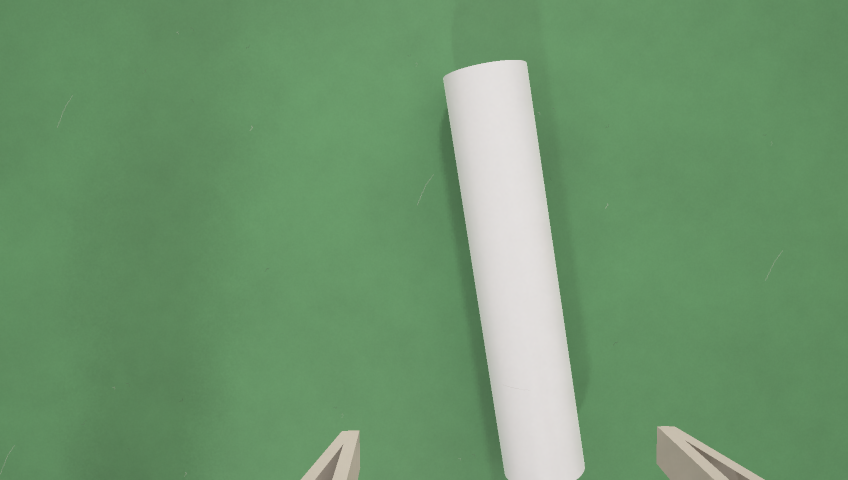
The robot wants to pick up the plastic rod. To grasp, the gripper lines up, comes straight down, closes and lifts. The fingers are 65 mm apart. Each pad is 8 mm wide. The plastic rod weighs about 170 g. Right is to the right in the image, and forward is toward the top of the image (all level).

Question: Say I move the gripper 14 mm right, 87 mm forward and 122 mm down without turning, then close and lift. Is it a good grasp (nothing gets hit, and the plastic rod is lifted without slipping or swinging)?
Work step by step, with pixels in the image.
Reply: Open fingertips: [421, 116] and [578, 115]
Their height above the table: 35 mm
Way in: clear.
The fingers overlap it by 2 mm from their tips.
They meet a corner or a slope.
That's too steep for friction to hold.
Answer: No.

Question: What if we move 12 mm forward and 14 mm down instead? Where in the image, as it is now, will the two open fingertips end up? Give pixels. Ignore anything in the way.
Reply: [365, 373] and [634, 370]

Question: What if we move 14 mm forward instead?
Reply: [359, 386] and [658, 382]

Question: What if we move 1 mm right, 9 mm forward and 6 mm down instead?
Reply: [366, 400] and [652, 396]

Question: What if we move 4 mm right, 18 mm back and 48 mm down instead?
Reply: [388, 436] and [603, 433]

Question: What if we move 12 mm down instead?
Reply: [364, 426] and [636, 422]

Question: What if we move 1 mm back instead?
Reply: [359, 452] and [656, 447]

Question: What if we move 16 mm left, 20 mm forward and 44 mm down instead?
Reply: [318, 317] and [542, 314]
